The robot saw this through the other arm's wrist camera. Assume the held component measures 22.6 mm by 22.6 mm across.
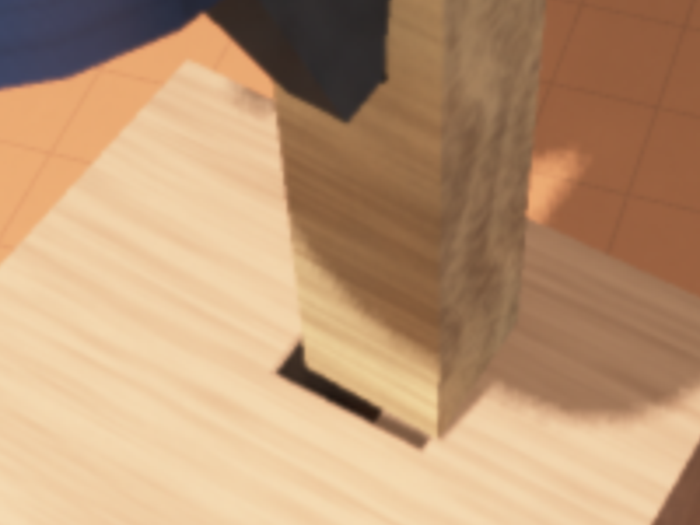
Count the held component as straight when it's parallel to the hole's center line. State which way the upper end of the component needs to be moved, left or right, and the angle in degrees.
Left, 4 degrees

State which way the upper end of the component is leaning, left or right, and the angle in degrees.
Right, 4 degrees

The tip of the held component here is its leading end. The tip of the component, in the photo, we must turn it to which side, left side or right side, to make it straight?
right

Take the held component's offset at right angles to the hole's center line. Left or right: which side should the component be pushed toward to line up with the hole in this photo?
left

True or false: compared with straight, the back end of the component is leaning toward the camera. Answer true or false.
true

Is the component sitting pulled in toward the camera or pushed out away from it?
Pulled in toward the camera, 2.3 mm.

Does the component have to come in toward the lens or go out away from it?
out

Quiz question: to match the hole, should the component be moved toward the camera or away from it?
Away from it
